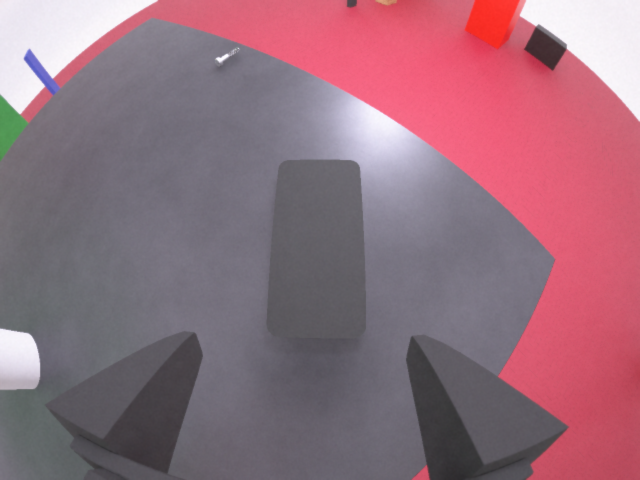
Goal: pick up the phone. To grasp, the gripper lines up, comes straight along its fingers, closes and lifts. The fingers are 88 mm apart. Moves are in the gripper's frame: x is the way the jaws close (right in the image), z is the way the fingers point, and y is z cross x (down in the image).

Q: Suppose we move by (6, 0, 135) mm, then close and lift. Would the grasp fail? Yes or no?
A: No

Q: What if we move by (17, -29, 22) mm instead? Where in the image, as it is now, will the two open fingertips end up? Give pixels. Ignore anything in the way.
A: (240, 262) and (441, 260)

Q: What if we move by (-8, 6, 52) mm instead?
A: (221, 293) and (369, 294)

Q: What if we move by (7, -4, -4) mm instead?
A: (207, 344) and (428, 344)

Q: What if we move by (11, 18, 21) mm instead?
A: (241, 344) and (412, 343)
